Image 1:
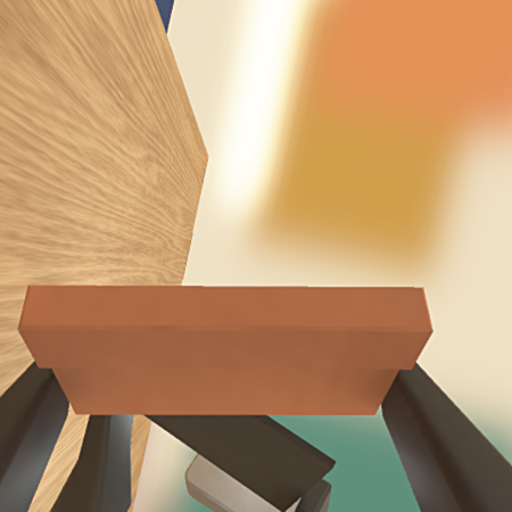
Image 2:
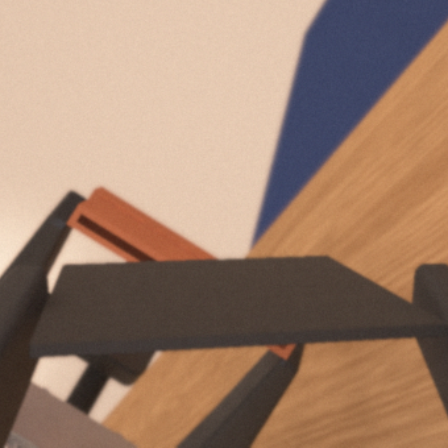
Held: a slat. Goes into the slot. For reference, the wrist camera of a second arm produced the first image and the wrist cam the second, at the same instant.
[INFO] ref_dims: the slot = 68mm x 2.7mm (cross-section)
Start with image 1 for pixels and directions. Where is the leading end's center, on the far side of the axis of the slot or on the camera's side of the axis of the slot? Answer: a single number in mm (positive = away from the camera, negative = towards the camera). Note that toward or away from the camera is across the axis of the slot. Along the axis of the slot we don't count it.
9.2

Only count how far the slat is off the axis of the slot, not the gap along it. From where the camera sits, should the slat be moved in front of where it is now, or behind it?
in front

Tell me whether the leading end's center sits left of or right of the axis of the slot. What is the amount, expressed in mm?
0.3 mm right

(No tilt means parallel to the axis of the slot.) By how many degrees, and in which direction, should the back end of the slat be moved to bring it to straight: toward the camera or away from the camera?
3.5°, toward the camera

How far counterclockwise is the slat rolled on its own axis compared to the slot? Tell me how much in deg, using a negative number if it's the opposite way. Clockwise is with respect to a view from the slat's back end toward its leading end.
32.2

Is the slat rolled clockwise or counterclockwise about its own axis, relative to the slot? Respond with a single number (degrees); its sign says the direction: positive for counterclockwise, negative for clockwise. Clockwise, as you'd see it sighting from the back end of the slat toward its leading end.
32.2
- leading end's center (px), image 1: [227, 392]
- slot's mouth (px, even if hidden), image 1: [225, 401]
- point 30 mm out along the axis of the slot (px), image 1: [225, 442]
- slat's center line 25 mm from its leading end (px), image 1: [218, 420]
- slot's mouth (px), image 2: [182, 282]
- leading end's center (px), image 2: [198, 263]
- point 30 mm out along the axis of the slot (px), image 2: [178, 307]
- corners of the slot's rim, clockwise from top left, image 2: [82, 214], [288, 341], [283, 349], [76, 222]
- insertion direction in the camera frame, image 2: [-0.04, 0.02, 1.00]
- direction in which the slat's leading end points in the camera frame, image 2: [-0.16, 0.02, 0.99]
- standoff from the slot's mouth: 16.7 mm
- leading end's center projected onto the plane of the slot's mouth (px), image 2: [199, 253]
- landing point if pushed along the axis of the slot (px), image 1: [227, 366]
